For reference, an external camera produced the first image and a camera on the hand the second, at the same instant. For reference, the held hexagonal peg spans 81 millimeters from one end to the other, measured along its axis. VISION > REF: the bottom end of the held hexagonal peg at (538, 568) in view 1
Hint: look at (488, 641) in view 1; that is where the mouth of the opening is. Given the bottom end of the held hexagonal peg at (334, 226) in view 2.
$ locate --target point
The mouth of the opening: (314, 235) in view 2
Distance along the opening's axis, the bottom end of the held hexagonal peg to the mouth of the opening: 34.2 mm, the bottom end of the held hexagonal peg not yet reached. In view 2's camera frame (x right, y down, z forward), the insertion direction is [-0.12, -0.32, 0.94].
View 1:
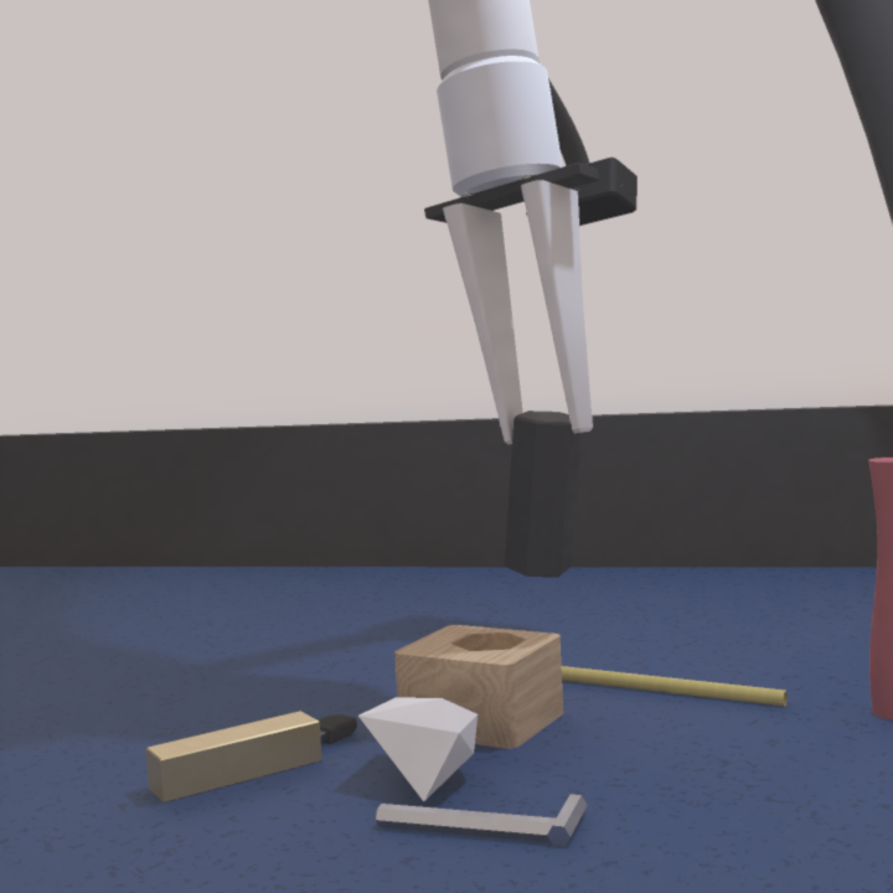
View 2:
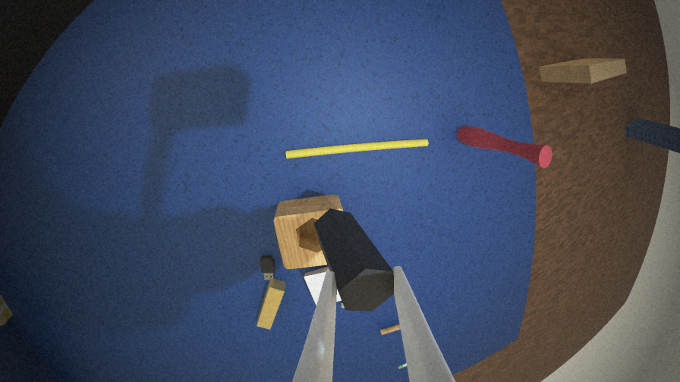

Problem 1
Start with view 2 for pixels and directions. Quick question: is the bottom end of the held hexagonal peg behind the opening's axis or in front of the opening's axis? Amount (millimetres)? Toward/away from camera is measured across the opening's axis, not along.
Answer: in front, 25 mm
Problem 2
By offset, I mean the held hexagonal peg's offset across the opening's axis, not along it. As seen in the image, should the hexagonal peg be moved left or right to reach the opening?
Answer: Left
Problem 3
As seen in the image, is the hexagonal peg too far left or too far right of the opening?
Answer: Too far right
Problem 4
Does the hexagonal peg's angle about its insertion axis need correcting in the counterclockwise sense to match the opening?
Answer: No.
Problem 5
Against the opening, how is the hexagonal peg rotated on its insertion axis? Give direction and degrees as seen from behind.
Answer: Anticlockwise 5°
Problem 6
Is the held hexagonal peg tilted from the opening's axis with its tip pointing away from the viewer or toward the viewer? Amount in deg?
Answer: toward, 3°
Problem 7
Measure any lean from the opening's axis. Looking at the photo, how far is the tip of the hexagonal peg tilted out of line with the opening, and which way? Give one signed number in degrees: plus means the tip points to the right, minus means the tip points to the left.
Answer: -9°
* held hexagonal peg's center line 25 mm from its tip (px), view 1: (541, 522)
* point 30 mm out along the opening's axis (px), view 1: (485, 584)
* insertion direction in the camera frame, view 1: [0.05, 0.99, 0.09]
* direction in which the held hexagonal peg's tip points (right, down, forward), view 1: [-0.05, 0.98, 0.21]
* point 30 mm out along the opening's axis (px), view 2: (315, 252)
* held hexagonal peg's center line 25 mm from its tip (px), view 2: (342, 242)
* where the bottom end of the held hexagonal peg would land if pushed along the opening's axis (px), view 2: (330, 210)
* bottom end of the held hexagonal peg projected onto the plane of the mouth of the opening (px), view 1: (541, 632)
